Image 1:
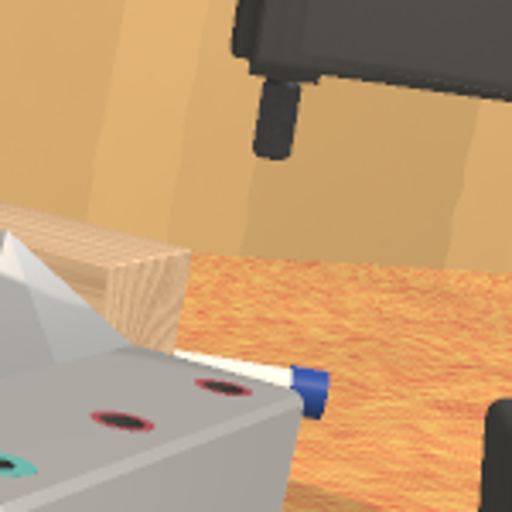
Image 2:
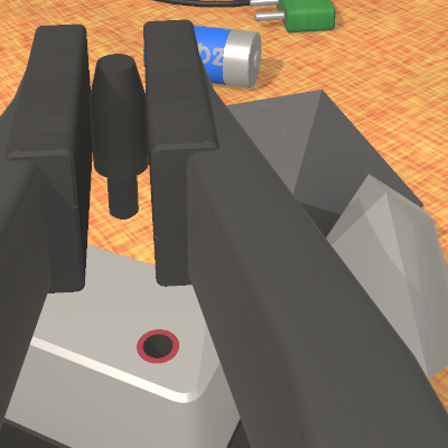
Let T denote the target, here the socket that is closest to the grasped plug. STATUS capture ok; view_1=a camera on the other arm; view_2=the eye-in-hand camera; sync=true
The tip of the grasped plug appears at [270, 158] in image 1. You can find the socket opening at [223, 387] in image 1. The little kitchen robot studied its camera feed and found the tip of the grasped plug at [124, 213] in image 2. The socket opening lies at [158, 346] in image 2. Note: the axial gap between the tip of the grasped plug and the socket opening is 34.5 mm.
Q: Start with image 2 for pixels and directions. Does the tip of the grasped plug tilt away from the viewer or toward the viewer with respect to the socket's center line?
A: Toward
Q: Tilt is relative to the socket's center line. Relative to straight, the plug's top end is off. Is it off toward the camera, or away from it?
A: away
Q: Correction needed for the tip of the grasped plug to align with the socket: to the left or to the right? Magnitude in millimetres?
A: Right, 4 mm
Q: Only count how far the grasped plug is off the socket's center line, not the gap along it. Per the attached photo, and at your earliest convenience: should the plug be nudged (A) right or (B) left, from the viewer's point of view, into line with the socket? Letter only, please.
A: A
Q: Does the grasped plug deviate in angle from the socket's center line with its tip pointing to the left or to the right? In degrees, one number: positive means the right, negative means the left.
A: -1.7
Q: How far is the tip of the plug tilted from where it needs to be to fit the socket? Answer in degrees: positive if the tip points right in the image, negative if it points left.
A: -1.7°
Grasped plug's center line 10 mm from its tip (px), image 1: [282, 86]
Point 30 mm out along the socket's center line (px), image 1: [263, 186]
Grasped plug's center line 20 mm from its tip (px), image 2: [118, 120]
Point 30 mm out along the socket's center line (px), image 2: [149, 232]
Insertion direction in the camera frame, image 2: [0.04, 0.89, 0.45]
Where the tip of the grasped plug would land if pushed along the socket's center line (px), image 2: [136, 345]
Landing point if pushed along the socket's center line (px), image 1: [223, 394]
